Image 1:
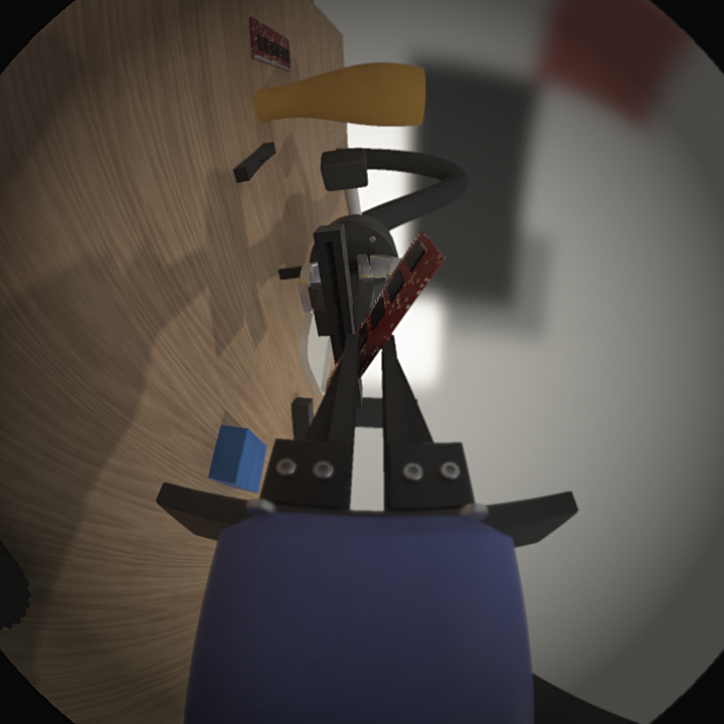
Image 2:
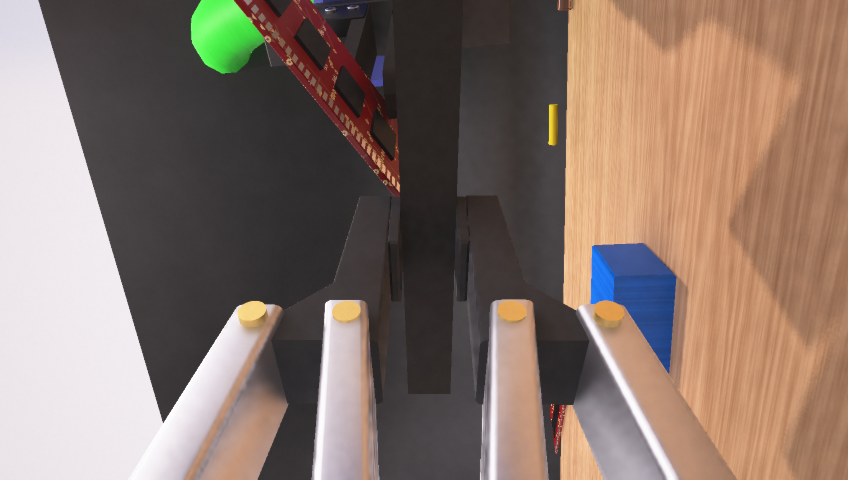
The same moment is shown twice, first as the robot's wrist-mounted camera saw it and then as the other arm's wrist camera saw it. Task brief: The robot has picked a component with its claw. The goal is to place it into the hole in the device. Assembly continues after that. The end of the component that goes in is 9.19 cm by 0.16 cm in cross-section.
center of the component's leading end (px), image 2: (365, 156)
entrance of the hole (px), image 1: (341, 333)
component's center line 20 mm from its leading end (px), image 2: (371, 119)
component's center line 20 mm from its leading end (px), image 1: (368, 336)
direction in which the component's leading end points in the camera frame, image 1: [0.02, -0.61, 0.80]
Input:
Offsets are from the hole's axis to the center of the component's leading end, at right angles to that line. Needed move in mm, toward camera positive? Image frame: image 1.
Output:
-13 mm
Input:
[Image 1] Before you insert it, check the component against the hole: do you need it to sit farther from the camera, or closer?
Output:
Farther
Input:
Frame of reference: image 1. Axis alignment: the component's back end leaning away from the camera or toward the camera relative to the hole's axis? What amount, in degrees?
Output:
0°
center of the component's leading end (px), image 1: (368, 313)
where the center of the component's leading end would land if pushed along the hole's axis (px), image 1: (368, 313)
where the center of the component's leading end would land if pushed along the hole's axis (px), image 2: (364, 157)
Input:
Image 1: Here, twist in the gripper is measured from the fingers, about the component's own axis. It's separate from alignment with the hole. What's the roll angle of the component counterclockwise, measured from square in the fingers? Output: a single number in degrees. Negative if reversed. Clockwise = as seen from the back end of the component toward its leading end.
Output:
-28
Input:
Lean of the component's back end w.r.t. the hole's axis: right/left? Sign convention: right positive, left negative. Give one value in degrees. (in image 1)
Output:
1
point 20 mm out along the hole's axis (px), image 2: (426, 156)
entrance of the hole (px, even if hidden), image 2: (426, 196)
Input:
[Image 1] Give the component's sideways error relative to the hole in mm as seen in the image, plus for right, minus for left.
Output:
+12 mm
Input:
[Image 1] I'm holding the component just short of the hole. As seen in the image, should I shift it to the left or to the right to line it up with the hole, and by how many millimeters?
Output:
To the left, 12 mm
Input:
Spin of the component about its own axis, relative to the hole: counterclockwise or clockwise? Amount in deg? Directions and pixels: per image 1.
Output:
33° clockwise
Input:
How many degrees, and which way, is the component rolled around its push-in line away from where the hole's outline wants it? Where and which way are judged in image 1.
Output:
33° clockwise.
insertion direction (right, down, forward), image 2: [-0.02, 0.61, -0.79]
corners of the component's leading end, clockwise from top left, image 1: (417, 234), (420, 236), (331, 376), (329, 375)
